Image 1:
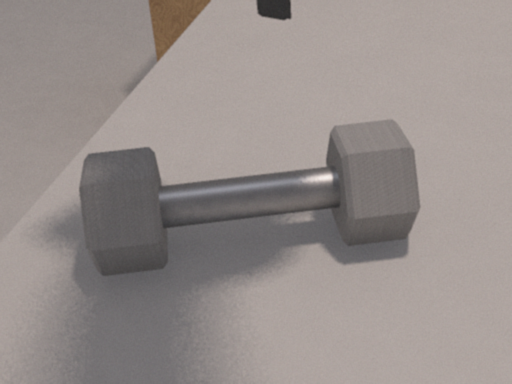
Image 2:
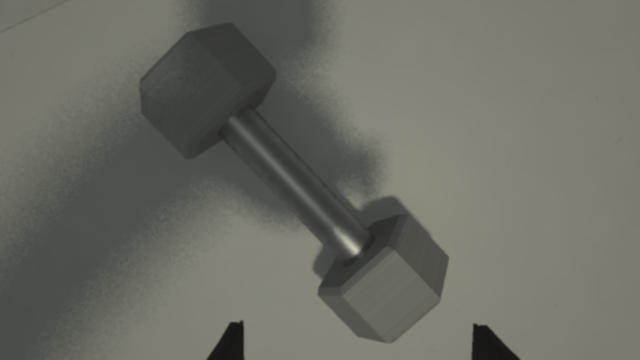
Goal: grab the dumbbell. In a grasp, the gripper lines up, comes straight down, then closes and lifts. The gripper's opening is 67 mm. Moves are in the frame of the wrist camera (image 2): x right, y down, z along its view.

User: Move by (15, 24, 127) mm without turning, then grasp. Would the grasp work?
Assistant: No.

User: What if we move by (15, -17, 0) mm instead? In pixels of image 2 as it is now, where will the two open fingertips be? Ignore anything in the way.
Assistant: (295, 290) and (523, 292)
